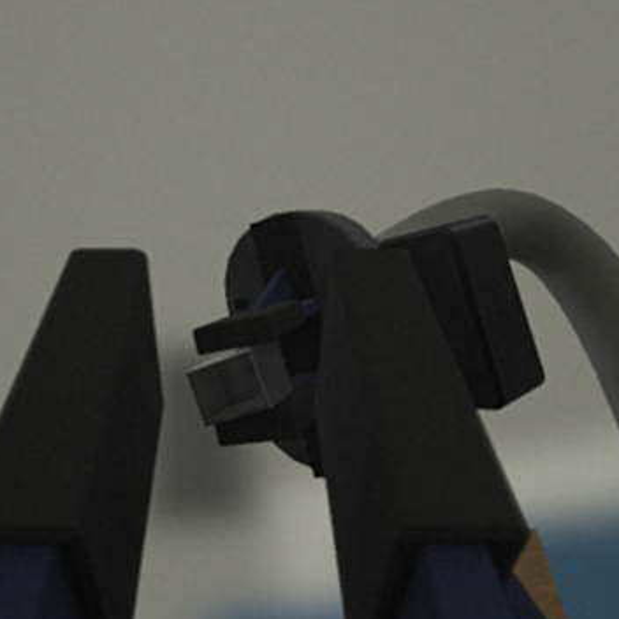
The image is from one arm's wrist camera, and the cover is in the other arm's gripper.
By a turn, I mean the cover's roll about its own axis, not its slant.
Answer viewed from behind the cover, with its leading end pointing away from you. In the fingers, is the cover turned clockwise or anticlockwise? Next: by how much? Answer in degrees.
8° clockwise
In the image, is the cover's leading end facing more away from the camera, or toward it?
toward
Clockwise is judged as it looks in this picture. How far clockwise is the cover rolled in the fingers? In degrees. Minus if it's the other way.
-8
